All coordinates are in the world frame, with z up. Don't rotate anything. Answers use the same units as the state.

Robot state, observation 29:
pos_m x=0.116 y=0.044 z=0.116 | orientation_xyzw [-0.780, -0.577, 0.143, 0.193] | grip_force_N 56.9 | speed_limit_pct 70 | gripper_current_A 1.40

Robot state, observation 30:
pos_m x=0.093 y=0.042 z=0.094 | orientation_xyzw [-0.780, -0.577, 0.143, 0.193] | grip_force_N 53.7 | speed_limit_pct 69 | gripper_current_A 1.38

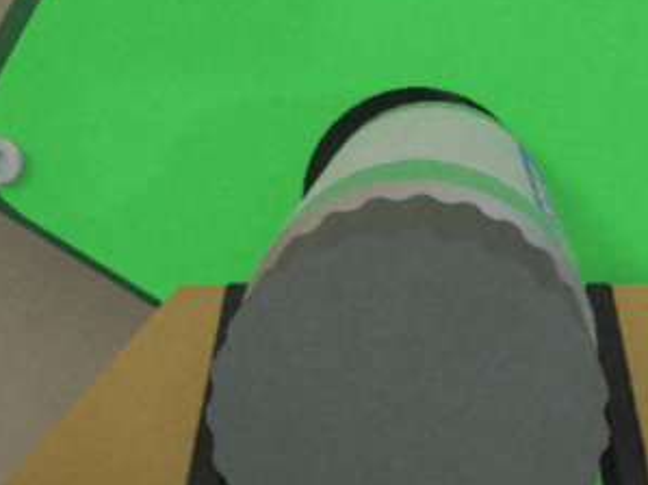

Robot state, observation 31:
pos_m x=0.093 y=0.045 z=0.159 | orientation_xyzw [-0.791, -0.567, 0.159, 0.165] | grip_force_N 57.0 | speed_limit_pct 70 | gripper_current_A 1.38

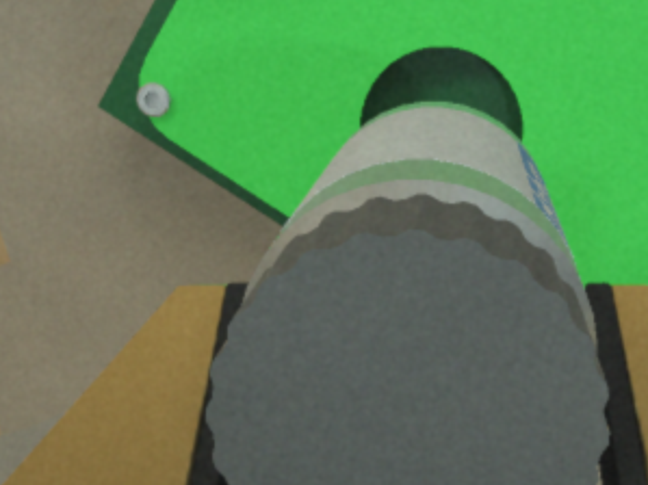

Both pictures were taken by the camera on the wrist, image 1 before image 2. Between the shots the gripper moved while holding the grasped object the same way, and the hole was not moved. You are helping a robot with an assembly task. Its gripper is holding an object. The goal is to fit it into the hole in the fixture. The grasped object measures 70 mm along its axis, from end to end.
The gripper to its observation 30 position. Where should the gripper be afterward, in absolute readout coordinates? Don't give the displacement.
x=0.093 y=0.042 z=0.094
